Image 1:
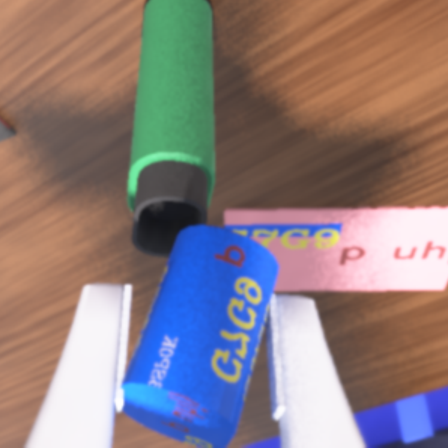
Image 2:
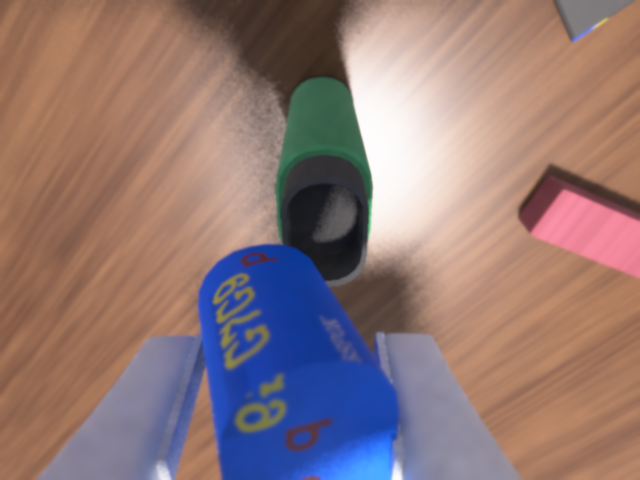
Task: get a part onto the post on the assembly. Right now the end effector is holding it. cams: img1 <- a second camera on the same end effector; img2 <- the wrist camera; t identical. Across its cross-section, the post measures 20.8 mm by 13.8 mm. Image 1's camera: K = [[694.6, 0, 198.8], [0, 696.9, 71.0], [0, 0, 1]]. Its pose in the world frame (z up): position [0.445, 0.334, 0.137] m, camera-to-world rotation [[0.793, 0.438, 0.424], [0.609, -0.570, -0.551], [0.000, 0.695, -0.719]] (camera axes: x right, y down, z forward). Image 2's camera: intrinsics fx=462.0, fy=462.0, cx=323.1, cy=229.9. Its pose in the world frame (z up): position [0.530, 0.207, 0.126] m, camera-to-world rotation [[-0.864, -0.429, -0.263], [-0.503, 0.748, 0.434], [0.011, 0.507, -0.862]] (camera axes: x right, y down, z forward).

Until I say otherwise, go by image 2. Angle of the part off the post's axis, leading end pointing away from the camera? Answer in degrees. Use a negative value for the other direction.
8

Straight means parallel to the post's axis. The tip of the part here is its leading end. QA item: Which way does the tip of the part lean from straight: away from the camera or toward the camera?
The tip leans 8° away from the camera.

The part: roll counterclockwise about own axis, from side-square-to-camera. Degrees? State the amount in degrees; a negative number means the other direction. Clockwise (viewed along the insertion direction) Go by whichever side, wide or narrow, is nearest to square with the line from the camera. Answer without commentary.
-12

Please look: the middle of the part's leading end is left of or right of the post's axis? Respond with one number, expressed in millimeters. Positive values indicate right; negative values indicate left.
-9

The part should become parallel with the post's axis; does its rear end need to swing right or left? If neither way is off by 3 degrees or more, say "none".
left

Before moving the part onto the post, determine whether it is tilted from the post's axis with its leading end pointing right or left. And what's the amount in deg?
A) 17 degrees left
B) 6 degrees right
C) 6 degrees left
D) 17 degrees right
A

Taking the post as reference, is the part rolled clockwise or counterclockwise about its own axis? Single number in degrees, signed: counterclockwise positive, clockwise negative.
0

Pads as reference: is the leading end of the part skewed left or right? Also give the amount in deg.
left, 17 degrees

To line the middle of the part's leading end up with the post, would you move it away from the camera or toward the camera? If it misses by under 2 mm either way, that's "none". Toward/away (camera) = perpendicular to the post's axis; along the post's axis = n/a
toward

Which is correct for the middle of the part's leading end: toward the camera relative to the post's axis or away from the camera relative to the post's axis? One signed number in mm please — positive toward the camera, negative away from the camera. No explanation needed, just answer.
-9
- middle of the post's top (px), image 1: [169, 228]
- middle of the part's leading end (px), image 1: [224, 263]
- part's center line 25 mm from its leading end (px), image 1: [177, 410]
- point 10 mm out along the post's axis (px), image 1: [167, 276]
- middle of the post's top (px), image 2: [325, 235]
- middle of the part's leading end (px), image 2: [263, 319]
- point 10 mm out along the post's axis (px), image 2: [326, 271]
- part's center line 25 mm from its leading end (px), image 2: [311, 455]
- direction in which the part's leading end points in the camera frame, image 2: [-0.31, -0.38, 0.87]
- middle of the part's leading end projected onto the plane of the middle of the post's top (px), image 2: [270, 274]
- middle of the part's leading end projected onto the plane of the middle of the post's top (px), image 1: [222, 209]

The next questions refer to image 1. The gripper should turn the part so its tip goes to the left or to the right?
So the tip goes to the left.
